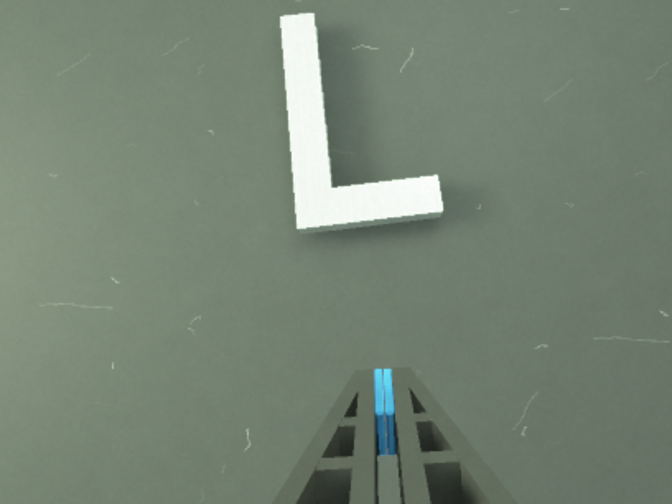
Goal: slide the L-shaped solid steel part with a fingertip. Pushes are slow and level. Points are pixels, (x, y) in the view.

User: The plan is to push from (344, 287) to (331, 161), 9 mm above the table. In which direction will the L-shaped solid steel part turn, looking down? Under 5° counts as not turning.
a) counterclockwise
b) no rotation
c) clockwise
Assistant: b
